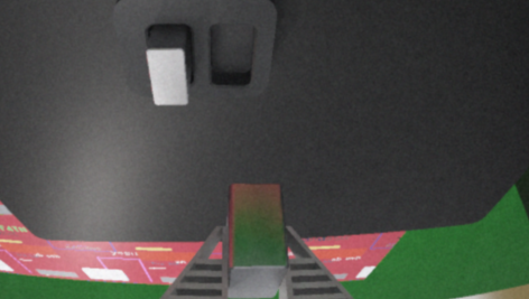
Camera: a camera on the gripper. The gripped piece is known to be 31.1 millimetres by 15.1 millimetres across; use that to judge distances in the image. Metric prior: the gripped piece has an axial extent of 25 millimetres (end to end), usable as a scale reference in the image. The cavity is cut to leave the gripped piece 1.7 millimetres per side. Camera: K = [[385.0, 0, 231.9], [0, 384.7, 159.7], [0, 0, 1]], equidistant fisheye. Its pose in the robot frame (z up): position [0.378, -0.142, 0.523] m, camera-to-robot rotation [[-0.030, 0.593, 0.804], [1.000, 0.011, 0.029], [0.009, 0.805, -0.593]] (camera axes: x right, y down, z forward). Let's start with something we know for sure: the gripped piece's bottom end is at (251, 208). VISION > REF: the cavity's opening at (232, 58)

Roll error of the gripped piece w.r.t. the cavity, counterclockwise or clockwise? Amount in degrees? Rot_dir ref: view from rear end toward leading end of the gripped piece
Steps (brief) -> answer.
Across its leading end, its midline runs from (228, 208) to (274, 208)
Matched to the cavity, that would run from (228, 208) to (274, 208)
So it's rolled about 0°
Answer: 0 degrees

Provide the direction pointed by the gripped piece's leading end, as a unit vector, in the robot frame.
[-0.03, 0.00, -1.00]

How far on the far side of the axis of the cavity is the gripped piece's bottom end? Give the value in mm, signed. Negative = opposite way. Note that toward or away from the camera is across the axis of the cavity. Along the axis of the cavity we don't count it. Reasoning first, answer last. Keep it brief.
Leading end at (251, 208), cavity at (232, 58)
Gap along the axis ≈ 74.4 mm
Pushed straight in, it lands at (244, 56)
Its miss has a component of 1.0 px to the near side
Scale that way ≈ 1.79 px/mm
Offset = 1.0 / 1.79 = 0.6 mm
Answer: -0.6

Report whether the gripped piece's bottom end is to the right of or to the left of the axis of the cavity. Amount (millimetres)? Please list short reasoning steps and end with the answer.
Leading end at (251, 208), cavity at (232, 58)
Gap along the axis ≈ 74.4 mm
Pushed straight in, it lands at (244, 56)
Its miss has a component of 12.9 px right
Scale that way ≈ 2.31 px/mm
Offset = 12.9 / 2.31 = 5.6 mm
Answer: 5.6 mm right

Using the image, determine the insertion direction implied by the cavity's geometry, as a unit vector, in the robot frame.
[0.00, 0.00, -1.00]

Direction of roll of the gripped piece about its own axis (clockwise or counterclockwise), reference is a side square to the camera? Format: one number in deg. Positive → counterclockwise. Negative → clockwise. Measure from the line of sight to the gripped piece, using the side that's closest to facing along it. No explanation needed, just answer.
-5

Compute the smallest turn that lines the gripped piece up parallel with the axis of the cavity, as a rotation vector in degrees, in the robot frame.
[0, -2, 0]

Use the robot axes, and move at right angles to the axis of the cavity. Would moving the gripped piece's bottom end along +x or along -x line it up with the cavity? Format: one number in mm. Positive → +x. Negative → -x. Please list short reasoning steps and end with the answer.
Move right ≈ -5.6 mm, along [-0.07, 1.00, 0.00]
Move to the far side ≈ 0.6 mm, along [1.00, 0.07, 0.00]
x: -5.6 × -0.07 + 0.6 × 1.0 = 1.0 mm
Answer: 1.0

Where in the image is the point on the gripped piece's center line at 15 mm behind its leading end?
(253, 253)

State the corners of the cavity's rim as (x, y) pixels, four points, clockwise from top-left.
(210, 25), (255, 26), (250, 87), (211, 86)

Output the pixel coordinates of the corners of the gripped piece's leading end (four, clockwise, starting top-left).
(230, 183), (281, 183), (269, 228), (227, 228)

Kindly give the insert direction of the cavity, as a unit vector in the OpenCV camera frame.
[-0.01, -0.80, 0.59]

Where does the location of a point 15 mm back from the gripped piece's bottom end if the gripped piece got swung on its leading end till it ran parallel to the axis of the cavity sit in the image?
(253, 253)
